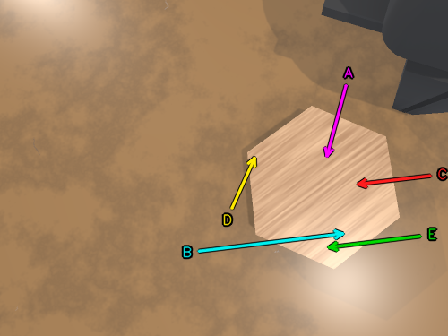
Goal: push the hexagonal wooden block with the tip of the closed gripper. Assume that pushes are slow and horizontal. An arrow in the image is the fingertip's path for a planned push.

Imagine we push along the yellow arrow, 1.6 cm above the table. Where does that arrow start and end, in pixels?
From (232, 208) to (254, 158)

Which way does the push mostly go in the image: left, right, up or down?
up

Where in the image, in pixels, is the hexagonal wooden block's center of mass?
(319, 186)

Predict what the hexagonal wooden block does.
It slides, and turns clockwise by about 15° (seen from above).
